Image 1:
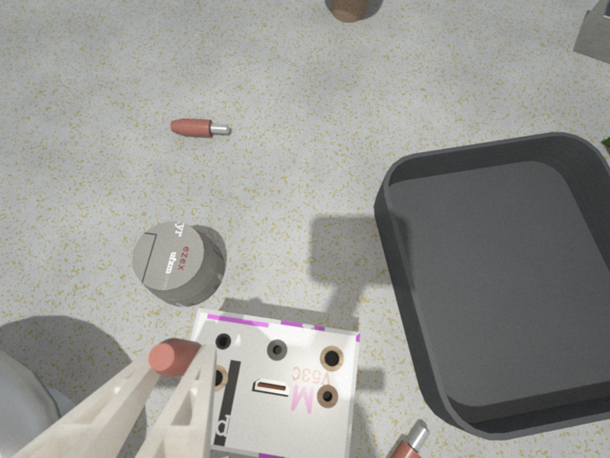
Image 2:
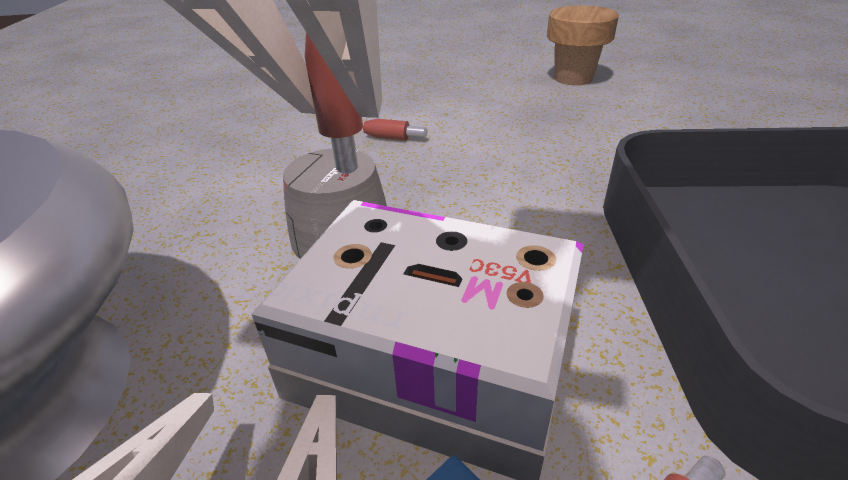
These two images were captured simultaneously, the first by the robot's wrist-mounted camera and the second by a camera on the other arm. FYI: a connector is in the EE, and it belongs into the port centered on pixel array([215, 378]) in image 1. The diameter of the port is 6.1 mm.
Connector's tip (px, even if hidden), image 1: (199, 358)
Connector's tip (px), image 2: (347, 170)
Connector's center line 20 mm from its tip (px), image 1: (180, 357)
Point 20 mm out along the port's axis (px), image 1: (201, 380)
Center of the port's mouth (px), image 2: (352, 255)
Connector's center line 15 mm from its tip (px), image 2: (338, 111)
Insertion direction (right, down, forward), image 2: [0.04, 0.79, 0.61]
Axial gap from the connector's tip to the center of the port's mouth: 21.2 mm
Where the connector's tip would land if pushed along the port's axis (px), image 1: (214, 358)
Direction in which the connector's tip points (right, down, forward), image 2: [0.04, 0.79, 0.61]
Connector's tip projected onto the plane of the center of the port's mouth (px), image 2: (358, 238)
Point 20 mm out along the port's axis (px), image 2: (341, 190)
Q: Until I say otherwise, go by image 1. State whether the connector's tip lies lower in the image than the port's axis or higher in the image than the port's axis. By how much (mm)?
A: 7.4 mm higher
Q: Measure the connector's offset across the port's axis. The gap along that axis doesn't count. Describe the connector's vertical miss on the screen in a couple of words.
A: Too far up
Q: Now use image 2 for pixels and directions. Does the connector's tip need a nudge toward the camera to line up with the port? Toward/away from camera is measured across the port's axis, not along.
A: Yes
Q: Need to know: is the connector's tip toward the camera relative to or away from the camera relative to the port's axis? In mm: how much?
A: 7.1 mm away
